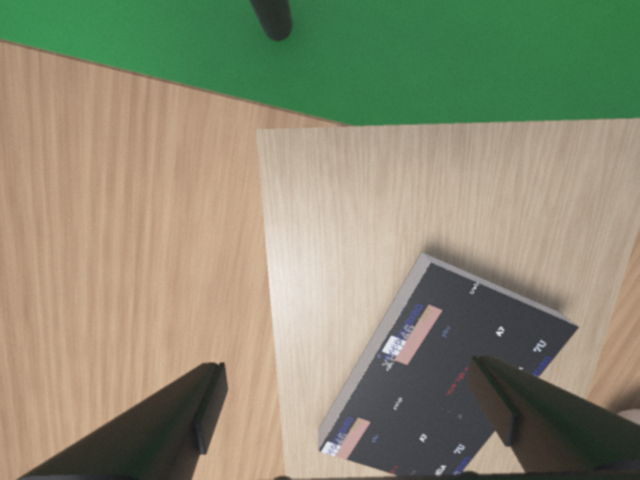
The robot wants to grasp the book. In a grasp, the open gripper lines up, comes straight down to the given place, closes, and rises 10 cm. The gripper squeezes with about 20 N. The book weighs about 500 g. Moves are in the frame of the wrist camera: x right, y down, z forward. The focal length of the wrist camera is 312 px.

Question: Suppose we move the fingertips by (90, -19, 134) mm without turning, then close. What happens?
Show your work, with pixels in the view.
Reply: Open fingertips: (396, 275) and (502, 273)
Their height above the table: 14 mm
Way in: clear.
The fingers overlap it by 8 mm from their tips.
They meet a corner or a slope.
That's too steep for friction to hold.
Answer: It slips out as the fingers close.

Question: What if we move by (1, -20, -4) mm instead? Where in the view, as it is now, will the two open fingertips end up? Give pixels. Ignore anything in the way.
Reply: (225, 320) and (476, 314)

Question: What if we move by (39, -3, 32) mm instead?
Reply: (336, 339) and (522, 334)
